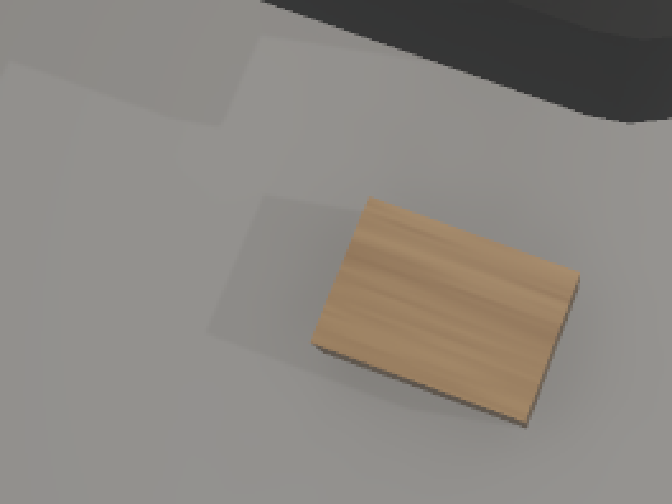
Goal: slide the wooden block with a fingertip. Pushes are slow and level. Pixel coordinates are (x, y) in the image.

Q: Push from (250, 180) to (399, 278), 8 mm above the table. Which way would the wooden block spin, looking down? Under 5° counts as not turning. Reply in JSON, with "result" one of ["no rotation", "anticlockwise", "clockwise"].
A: {"result": "no rotation"}

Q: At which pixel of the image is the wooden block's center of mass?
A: (448, 313)

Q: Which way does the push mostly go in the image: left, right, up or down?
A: right
